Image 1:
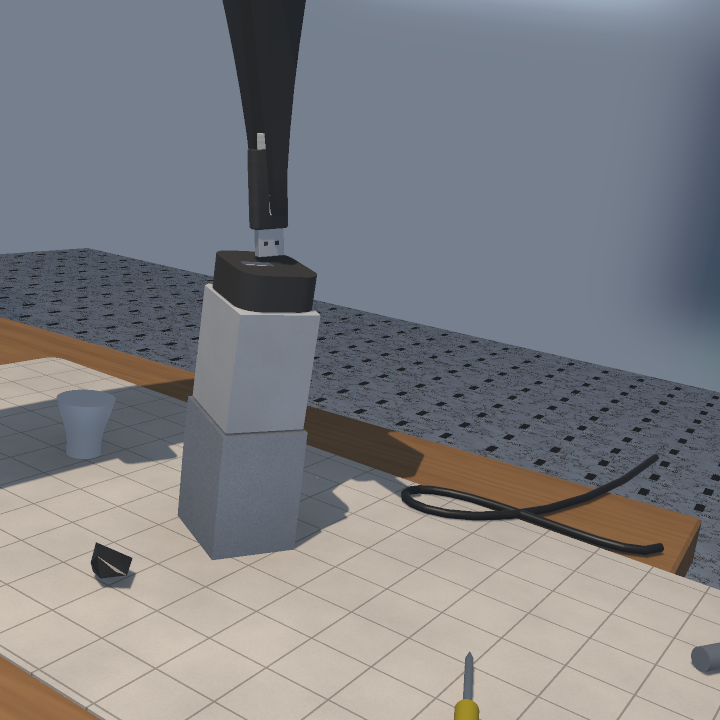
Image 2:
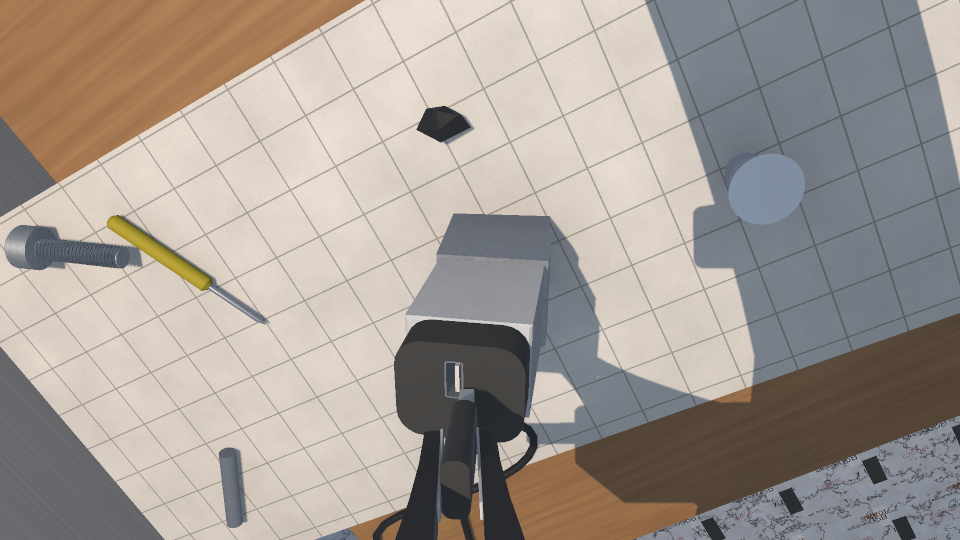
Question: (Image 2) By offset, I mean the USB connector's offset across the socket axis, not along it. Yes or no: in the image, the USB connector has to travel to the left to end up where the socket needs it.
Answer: Yes
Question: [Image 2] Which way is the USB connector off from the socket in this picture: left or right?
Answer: right
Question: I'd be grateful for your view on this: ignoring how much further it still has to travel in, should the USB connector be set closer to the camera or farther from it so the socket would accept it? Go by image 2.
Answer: closer
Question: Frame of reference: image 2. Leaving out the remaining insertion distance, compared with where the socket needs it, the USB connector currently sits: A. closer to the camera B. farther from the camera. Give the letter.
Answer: B
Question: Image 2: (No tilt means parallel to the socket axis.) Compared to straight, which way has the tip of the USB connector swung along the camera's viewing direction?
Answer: Away from the camera
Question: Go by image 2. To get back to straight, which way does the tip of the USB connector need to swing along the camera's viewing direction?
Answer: Toward the camera
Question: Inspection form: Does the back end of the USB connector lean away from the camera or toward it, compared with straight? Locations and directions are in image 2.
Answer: The back end leans 8° toward the camera.
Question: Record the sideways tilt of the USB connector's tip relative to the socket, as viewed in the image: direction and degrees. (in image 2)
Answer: Left, 4°
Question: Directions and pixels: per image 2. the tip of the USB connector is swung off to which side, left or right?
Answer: left
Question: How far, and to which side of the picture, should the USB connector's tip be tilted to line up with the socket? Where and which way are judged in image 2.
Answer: 4° to the right
